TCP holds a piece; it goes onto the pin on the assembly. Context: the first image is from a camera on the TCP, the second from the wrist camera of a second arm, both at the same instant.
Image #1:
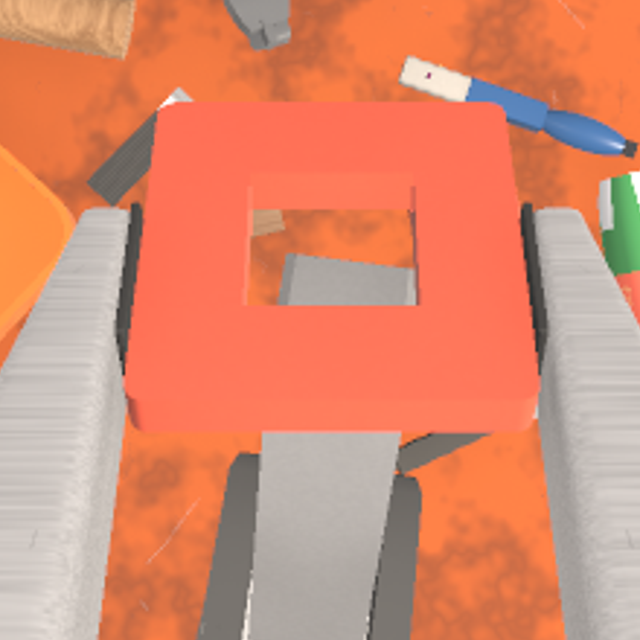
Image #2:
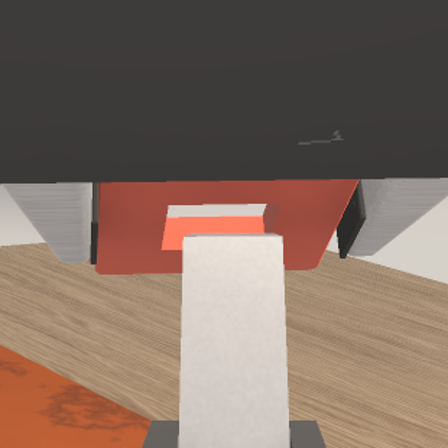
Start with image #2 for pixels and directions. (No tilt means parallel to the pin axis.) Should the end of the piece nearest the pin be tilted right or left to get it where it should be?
left
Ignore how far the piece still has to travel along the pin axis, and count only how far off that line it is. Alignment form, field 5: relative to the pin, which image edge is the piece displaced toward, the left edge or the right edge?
Left edge
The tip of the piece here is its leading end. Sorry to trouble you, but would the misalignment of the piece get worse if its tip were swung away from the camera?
Yes
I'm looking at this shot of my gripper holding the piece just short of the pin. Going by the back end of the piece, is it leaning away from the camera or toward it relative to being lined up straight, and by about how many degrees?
Toward the camera, 5°
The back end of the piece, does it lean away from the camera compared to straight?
No
